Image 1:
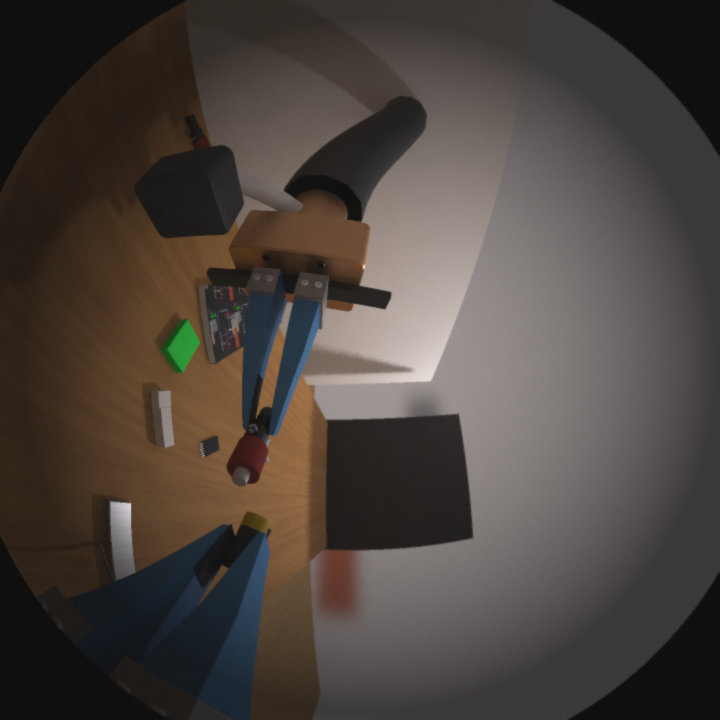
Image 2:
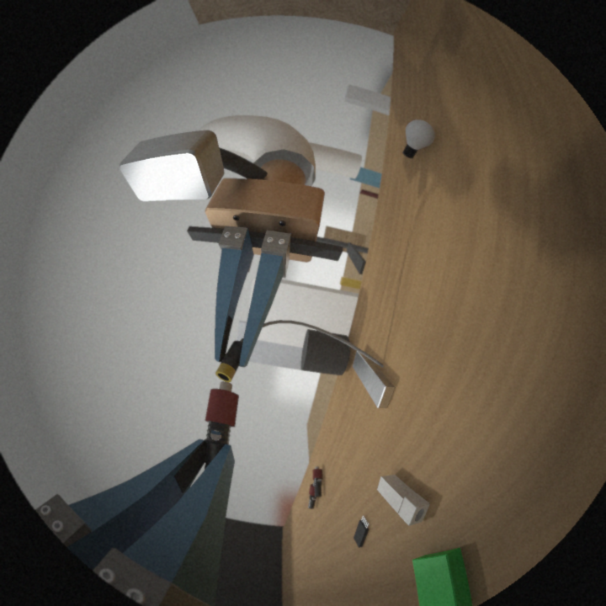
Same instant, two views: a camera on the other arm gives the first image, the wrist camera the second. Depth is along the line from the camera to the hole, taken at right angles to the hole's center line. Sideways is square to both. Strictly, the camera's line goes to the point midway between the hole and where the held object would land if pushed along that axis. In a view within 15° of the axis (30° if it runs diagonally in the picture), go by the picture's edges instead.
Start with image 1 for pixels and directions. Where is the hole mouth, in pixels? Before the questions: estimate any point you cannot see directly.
(257, 518)

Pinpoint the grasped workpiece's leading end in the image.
(238, 481)

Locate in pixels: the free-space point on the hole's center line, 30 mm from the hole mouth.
(280, 467)

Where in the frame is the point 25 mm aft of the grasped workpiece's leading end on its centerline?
(254, 445)

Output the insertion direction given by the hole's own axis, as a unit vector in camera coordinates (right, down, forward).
[-0.15, 0.53, -0.83]

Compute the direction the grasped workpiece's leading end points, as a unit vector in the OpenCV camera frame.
[0.08, 0.38, -0.92]

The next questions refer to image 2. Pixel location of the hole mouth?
(223, 377)

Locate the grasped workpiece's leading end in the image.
(226, 383)

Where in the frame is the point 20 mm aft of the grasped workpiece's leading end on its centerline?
(220, 418)

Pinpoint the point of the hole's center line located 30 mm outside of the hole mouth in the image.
(202, 417)

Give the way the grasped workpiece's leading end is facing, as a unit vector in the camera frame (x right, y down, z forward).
[0.01, -0.77, 0.63]

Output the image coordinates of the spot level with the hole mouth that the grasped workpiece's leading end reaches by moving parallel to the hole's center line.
(233, 370)

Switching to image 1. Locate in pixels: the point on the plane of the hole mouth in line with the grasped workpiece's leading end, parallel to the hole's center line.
(229, 498)

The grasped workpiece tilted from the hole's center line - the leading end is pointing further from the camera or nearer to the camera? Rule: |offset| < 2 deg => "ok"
nearer

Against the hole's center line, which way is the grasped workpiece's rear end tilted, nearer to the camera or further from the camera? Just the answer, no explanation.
further

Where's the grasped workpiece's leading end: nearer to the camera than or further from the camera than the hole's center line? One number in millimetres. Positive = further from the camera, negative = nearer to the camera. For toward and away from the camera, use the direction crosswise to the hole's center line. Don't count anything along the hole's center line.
-7

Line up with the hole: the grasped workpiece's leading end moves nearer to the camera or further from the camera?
further

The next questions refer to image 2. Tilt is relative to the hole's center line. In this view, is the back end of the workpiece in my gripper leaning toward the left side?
No
